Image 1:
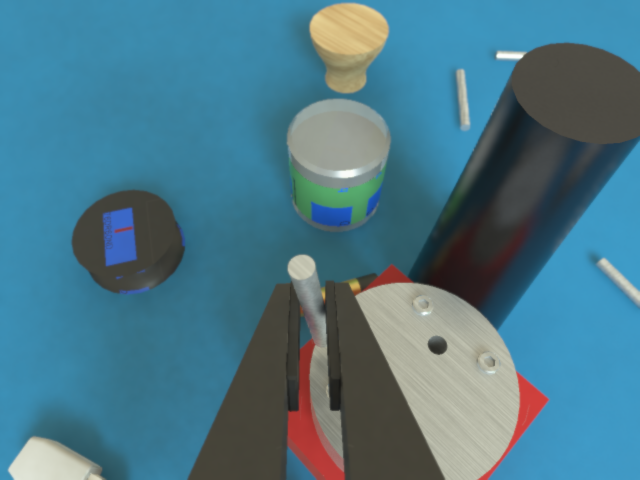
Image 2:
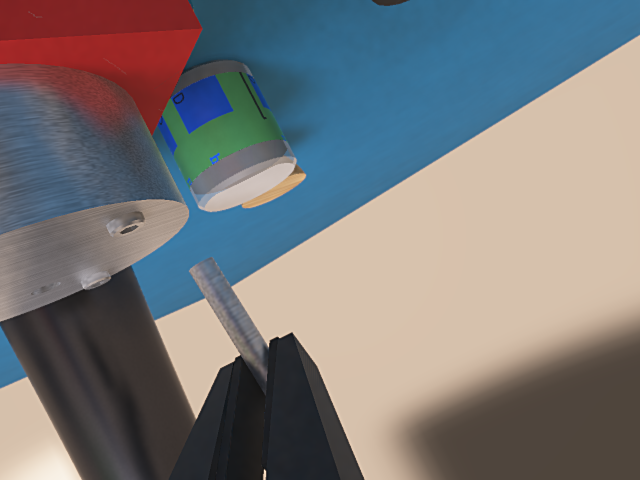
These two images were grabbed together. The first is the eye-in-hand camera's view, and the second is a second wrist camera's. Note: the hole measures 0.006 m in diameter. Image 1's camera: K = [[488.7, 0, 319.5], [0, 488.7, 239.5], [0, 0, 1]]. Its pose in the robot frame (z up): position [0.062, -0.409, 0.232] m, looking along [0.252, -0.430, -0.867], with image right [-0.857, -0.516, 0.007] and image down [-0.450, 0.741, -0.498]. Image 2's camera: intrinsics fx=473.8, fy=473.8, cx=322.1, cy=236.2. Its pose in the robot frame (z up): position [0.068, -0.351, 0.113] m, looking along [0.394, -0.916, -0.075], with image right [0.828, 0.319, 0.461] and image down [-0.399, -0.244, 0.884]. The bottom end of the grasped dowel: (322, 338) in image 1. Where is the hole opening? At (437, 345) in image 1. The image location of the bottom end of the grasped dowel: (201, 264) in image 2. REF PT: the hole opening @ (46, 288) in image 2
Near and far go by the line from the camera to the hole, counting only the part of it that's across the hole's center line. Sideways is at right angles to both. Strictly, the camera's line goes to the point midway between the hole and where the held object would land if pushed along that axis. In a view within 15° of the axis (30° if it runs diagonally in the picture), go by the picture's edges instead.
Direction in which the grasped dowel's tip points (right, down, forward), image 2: [-0.55, -0.83, 0.11]
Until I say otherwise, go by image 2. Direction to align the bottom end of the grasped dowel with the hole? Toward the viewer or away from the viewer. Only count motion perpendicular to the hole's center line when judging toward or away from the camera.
Away
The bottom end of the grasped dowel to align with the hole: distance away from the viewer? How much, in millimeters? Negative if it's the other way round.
+19.4
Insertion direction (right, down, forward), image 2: [-0.46, -0.88, 0.07]
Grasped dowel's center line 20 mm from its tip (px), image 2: (253, 349)
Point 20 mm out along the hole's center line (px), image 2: (85, 371)
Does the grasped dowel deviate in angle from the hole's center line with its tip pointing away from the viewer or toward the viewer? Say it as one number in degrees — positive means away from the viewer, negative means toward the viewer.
+4
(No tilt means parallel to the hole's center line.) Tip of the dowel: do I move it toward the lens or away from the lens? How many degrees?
Toward the lens, 4°
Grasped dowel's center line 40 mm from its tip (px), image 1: (305, 279)
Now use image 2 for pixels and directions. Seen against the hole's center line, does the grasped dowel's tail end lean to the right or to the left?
Right
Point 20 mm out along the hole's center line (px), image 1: (453, 321)
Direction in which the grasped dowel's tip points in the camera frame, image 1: [0.10, 0.48, 0.87]
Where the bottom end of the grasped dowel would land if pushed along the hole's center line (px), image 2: (175, 212)
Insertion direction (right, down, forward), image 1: [-0.01, 0.50, 0.87]
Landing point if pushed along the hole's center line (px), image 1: (322, 351)
